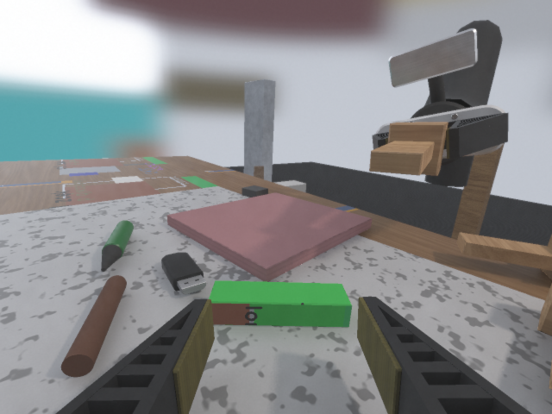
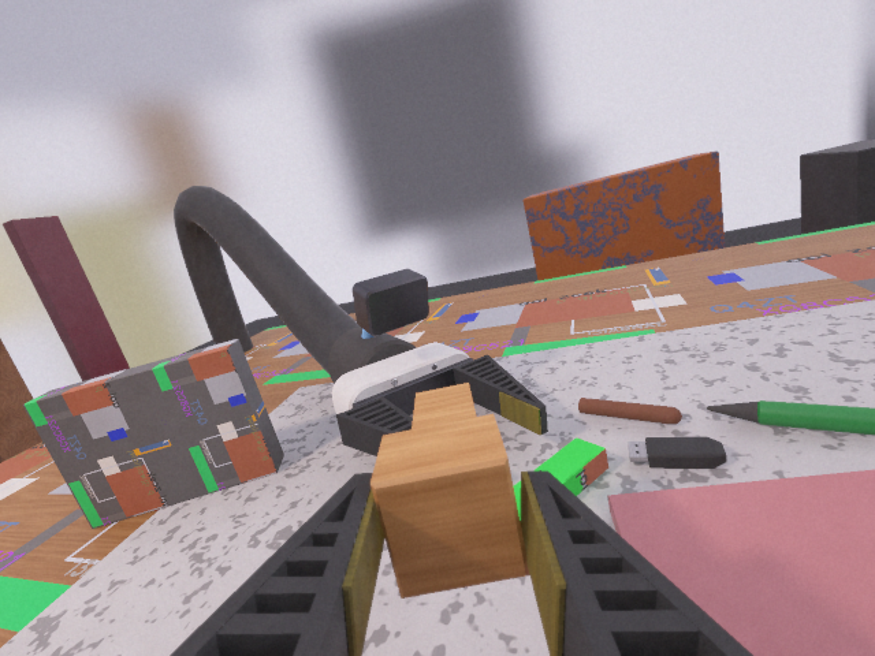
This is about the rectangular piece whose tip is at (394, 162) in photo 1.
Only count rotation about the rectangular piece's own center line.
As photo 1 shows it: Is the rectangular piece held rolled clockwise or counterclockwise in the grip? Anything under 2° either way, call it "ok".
clockwise
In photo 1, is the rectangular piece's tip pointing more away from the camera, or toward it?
toward
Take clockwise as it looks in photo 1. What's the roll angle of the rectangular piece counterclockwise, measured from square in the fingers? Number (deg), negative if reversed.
-10
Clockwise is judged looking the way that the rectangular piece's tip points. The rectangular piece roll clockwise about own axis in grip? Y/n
no
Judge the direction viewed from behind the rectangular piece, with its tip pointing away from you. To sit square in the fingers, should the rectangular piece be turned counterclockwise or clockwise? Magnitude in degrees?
10° clockwise
